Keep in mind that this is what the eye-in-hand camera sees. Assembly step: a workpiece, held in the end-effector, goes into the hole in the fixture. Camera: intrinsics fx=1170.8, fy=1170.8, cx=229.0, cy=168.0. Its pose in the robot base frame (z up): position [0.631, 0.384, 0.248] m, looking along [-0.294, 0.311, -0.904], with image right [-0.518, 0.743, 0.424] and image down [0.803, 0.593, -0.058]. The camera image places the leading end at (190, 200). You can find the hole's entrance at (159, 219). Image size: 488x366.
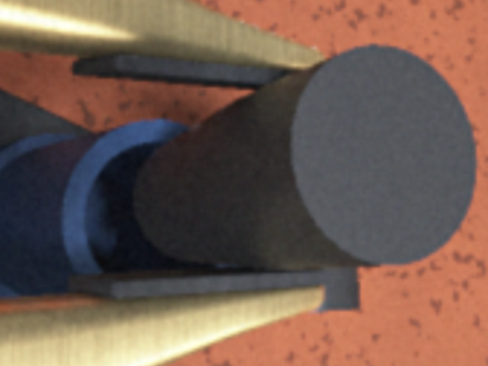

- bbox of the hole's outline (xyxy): [83, 141, 230, 299]
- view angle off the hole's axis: 22°
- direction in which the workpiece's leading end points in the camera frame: [-0.45, 0.12, 0.88]
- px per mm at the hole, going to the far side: 7.3
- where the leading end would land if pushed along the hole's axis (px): (179, 200)
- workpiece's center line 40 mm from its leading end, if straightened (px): (354, 186)
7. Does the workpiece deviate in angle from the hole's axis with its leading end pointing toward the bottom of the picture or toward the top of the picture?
down
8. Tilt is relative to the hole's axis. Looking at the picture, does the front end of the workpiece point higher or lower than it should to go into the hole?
lower
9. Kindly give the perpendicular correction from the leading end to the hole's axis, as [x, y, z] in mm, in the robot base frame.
[3.6, -0.8, 0.0]
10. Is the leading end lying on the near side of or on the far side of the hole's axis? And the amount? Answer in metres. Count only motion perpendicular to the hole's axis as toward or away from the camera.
far side, 0.0029 m
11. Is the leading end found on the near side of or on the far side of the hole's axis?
far side
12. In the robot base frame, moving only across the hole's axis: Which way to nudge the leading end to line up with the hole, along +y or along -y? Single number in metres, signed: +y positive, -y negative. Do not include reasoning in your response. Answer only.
-0.0008
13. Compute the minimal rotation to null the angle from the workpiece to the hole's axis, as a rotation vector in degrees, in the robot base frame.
[-1, 4, 0]
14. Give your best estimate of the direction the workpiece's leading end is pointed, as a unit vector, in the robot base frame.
[0.07, 0.01, -1.00]
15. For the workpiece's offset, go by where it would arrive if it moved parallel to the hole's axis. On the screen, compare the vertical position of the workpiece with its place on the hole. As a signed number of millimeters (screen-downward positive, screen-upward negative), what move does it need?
+2.3 mm
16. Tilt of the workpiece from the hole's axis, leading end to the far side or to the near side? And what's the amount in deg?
near side, 2°
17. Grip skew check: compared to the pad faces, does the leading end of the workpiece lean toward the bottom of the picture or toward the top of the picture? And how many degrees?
down, 7°
